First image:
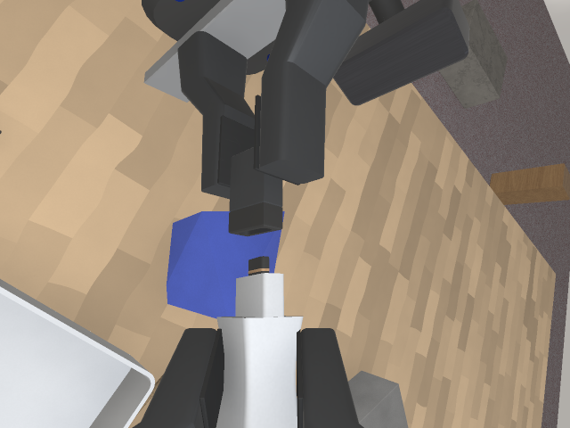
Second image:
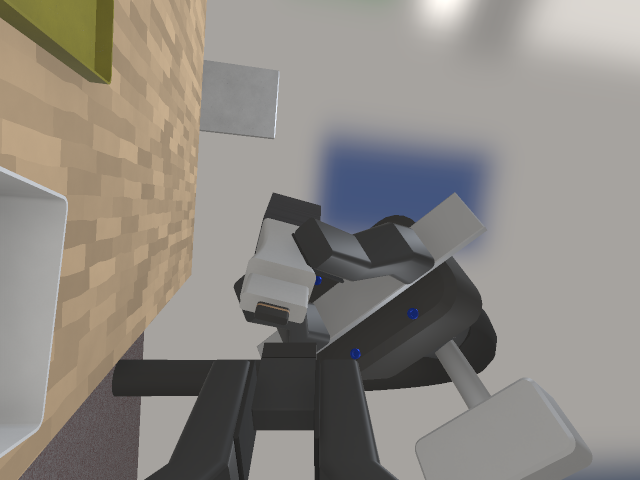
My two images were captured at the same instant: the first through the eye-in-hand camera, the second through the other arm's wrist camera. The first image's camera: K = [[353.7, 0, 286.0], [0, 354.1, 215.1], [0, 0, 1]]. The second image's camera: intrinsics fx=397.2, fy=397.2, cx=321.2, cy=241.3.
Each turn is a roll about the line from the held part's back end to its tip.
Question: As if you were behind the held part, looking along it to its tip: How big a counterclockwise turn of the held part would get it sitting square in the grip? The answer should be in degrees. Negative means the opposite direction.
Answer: 31
